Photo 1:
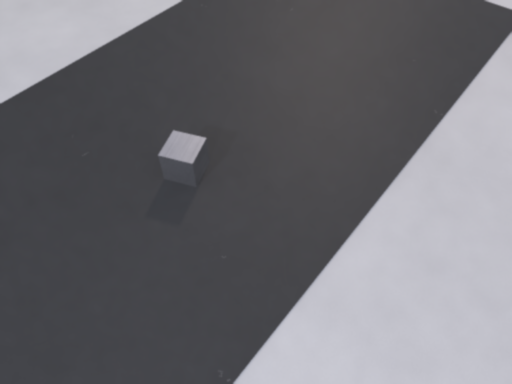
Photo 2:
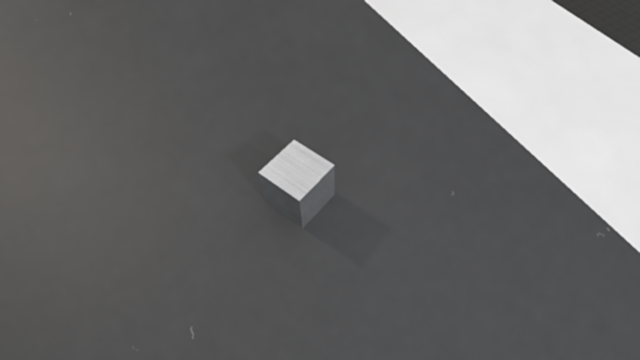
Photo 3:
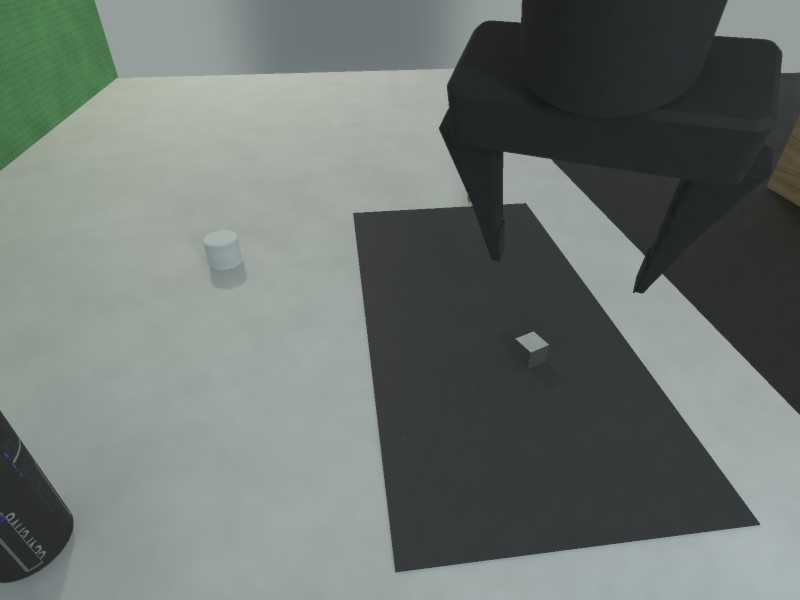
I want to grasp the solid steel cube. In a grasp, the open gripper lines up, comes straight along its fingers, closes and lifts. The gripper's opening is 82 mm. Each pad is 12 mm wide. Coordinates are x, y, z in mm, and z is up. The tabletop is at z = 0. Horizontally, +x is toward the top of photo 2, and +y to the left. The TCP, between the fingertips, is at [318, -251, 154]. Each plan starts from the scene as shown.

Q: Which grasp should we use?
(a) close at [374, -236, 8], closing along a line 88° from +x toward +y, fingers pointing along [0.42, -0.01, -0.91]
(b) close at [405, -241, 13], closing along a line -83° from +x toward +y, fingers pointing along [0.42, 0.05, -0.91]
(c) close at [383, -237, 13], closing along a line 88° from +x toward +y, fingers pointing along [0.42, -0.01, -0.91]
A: (b)

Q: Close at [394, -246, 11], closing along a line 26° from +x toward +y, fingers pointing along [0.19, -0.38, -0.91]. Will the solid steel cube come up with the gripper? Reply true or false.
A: true

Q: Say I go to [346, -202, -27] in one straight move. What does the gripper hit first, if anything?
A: The table

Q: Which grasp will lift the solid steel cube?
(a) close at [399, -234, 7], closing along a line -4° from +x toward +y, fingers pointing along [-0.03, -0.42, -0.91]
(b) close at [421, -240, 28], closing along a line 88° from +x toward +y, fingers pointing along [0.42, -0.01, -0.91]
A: (a)

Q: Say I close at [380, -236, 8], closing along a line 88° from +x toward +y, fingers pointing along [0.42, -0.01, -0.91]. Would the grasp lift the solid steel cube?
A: No

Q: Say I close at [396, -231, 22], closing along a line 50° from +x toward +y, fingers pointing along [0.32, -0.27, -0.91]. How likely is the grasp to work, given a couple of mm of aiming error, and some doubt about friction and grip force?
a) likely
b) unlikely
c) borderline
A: c
